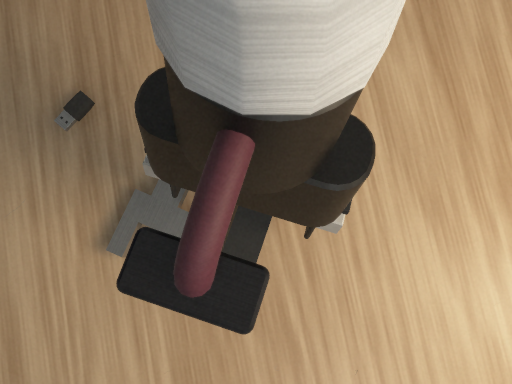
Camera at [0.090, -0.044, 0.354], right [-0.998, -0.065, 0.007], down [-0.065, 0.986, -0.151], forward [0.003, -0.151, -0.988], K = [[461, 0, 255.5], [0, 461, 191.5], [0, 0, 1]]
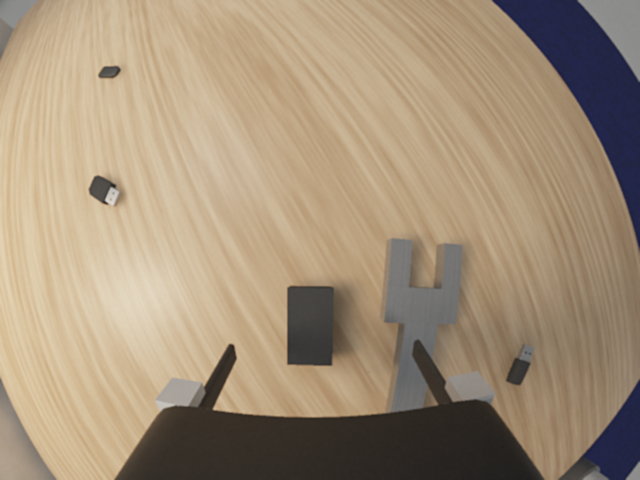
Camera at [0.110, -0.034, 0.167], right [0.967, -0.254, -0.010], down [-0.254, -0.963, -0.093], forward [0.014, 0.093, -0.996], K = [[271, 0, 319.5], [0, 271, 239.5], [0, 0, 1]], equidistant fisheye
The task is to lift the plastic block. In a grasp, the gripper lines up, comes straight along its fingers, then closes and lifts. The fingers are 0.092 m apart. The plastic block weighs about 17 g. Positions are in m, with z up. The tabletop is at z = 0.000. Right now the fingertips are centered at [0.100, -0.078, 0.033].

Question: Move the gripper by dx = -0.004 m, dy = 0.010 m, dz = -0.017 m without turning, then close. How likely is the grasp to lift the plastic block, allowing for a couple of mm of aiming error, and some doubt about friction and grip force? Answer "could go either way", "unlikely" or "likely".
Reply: could go either way
